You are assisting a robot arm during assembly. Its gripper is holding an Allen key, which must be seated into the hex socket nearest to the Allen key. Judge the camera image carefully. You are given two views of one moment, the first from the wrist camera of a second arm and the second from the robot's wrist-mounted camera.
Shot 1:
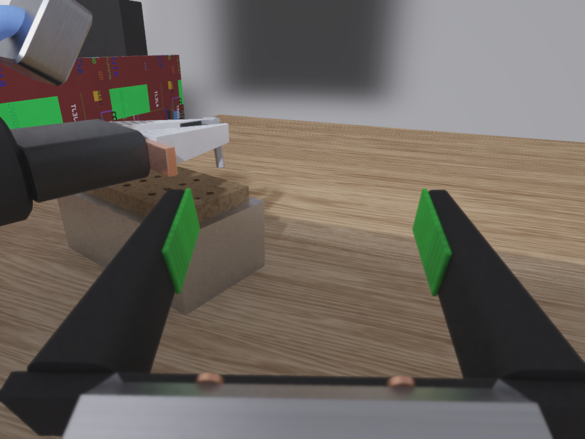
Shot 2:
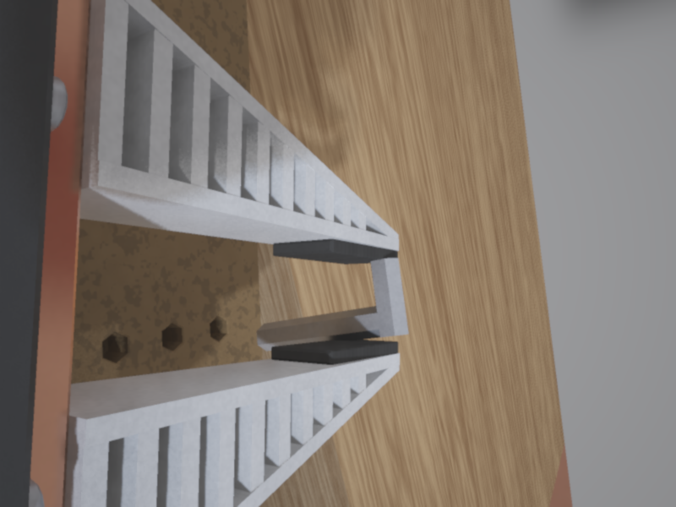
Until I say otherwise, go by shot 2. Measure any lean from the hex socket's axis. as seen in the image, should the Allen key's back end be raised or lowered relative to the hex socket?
it should be lowered.
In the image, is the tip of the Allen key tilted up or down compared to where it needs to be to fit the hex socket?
down
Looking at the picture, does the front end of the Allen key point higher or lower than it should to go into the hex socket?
lower
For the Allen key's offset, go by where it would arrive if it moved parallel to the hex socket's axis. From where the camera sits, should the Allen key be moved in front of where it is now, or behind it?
behind
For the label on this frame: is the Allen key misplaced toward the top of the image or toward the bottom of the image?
Bottom
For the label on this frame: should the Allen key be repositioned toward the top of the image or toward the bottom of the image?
Top
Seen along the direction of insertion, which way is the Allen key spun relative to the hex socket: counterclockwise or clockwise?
It's spun clockwise.
